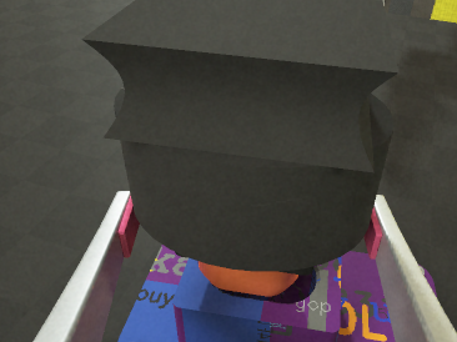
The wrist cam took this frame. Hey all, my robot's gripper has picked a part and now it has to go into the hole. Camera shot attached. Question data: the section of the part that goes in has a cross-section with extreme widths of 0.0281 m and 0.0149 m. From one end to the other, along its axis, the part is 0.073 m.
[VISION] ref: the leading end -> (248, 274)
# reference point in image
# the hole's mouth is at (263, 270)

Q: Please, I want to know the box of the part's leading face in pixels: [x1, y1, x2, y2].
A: [207, 254, 289, 296]

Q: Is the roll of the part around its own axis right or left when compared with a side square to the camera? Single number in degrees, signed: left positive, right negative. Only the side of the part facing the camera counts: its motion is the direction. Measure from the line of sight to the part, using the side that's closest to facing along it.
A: 10

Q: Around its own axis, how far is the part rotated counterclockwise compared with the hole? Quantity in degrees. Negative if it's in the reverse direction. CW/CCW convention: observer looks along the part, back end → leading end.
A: 0

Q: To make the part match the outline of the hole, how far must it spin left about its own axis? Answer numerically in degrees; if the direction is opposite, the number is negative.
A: 0

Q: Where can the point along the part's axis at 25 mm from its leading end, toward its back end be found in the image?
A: (250, 209)

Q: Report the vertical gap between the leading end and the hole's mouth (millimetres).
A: 2

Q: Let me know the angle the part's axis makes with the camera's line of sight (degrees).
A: 38

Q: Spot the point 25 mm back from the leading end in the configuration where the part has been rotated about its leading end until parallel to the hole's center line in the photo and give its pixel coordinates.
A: (250, 209)

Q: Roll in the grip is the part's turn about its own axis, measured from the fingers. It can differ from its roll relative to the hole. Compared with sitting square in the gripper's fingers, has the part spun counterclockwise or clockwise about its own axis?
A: clockwise

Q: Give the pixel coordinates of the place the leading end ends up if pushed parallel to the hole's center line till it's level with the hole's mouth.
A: (248, 278)

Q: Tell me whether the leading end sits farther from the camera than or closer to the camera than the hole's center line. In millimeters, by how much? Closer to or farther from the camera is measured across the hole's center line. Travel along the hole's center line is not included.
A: 3 mm closer

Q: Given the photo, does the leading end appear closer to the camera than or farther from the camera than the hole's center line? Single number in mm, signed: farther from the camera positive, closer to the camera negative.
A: -3

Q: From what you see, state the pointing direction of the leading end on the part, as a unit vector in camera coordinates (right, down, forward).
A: [-0.05, 0.81, 0.58]
